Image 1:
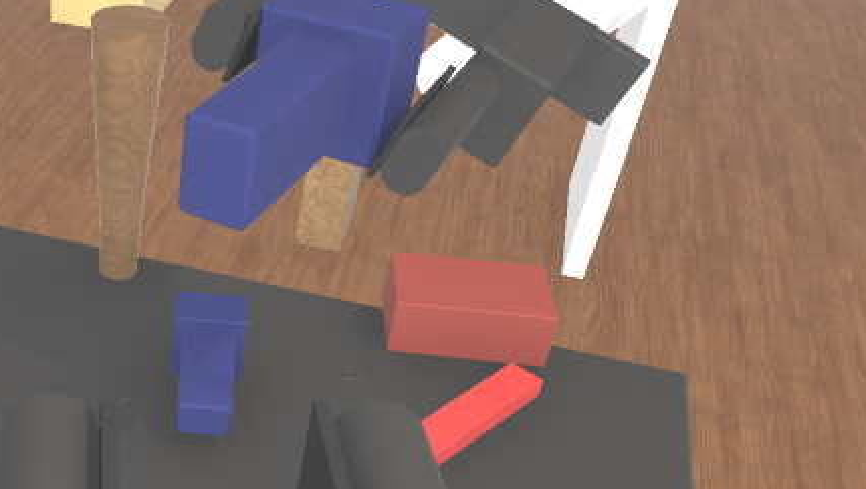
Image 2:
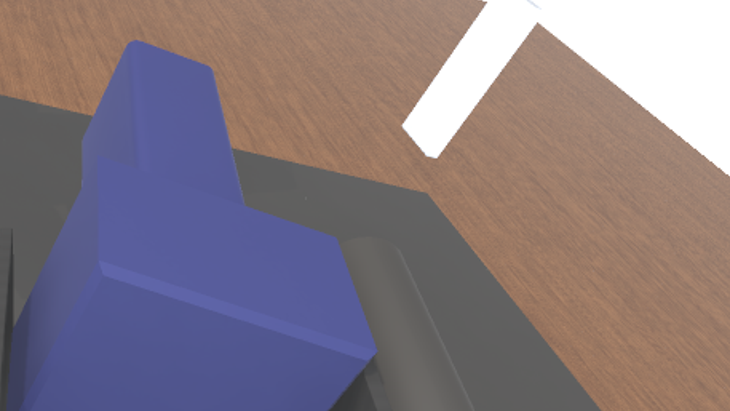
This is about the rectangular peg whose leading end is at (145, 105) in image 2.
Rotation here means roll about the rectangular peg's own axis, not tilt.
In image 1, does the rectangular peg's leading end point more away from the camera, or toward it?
toward

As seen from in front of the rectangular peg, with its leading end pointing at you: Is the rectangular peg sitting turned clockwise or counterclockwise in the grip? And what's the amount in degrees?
counterclockwise, 20 degrees

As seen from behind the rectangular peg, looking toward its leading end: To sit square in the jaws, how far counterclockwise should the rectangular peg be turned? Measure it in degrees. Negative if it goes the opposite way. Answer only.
20

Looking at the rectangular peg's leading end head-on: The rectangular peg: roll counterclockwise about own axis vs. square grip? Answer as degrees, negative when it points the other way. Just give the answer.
20

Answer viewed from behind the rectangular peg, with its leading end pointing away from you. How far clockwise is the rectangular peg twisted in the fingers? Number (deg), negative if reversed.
20
